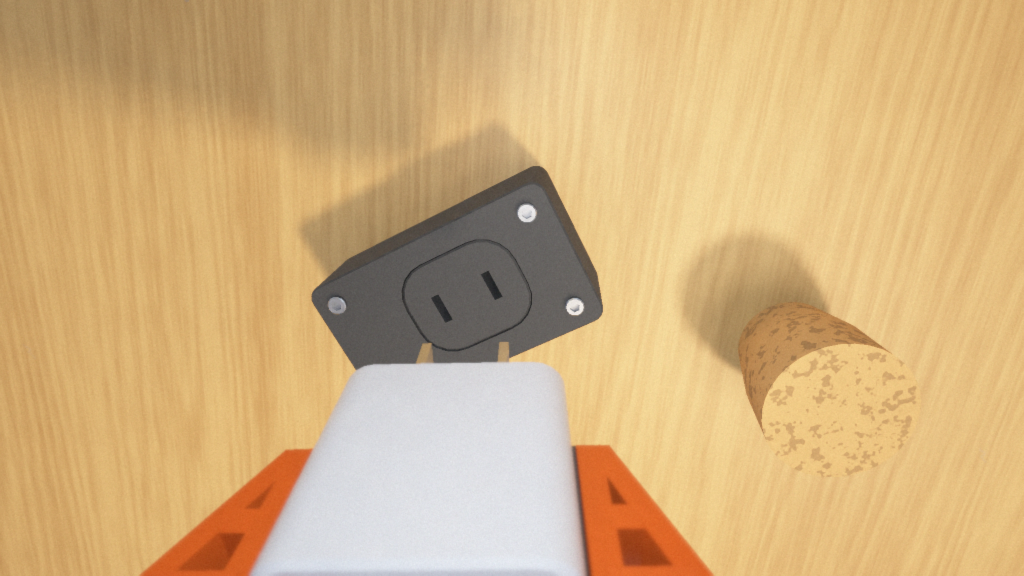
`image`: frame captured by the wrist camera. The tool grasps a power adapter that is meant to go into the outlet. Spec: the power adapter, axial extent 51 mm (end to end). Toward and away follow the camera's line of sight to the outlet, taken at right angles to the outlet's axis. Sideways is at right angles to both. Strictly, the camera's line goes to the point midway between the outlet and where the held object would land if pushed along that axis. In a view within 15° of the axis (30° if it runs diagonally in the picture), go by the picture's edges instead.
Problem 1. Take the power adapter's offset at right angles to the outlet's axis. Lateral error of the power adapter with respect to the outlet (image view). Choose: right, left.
Right
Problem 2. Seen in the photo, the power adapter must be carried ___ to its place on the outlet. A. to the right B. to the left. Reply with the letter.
B
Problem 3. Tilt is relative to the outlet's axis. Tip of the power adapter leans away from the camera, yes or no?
No
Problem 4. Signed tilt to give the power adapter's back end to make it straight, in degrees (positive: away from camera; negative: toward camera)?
-2°
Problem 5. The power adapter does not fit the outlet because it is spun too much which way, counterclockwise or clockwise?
clockwise
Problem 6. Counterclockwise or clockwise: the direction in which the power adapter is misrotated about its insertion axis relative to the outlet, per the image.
clockwise
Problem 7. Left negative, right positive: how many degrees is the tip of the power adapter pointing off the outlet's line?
-4°
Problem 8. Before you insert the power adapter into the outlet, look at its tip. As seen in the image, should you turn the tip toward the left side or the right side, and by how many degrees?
The right side, 4 degrees
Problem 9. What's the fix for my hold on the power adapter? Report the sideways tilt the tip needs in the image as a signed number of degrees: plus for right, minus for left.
4°
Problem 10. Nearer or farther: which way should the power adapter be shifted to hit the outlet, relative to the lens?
Farther
